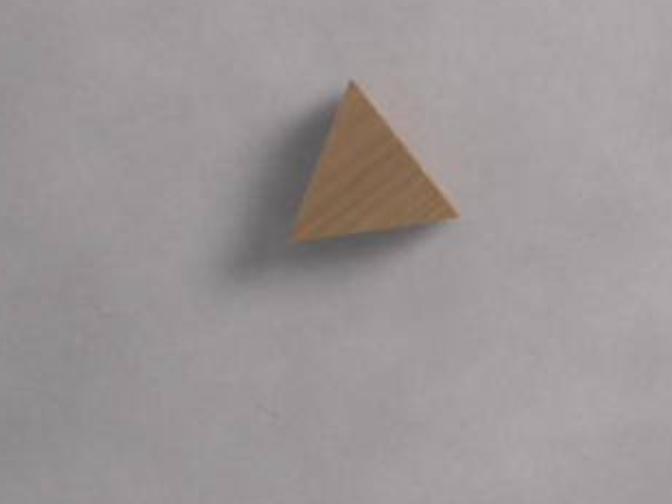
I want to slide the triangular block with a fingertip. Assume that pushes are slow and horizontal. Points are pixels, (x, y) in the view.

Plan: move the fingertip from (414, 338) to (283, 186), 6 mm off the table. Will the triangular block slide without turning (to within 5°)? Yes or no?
No
